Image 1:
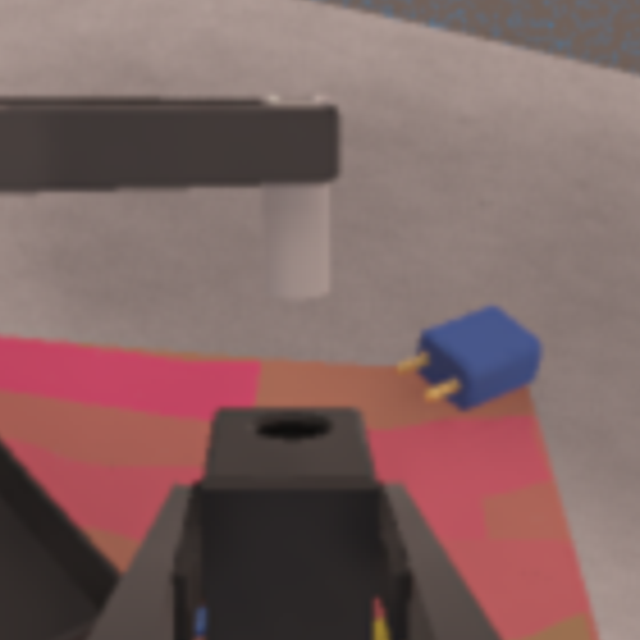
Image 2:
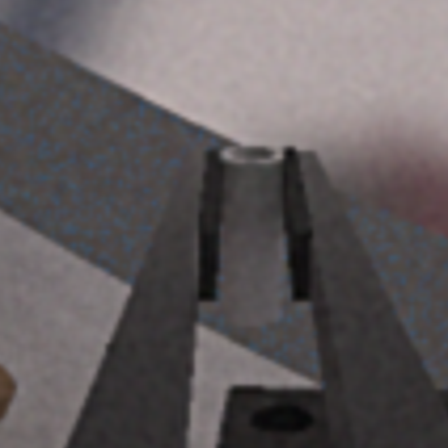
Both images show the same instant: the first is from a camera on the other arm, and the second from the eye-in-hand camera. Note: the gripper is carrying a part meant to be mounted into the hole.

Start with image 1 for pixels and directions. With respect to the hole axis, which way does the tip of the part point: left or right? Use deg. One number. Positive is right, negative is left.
0

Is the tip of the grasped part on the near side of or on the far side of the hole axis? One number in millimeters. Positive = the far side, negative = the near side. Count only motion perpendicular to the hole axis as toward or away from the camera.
5

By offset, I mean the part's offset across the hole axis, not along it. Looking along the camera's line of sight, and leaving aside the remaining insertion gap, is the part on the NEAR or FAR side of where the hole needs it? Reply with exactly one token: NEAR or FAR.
FAR

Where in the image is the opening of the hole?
x=291, y=425

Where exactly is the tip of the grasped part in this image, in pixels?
x=295, y=291

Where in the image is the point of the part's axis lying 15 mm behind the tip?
x=295, y=186

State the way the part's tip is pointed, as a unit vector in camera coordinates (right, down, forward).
[0.00, 1.00, 0.10]

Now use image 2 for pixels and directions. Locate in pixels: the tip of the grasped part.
x=251, y=314

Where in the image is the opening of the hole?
x=282, y=414

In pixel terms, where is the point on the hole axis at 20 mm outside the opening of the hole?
x=282, y=308

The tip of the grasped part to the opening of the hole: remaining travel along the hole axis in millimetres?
18 mm

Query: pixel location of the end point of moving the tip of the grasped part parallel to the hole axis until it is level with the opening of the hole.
x=252, y=411

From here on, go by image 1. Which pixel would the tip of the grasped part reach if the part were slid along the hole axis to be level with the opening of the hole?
x=295, y=414
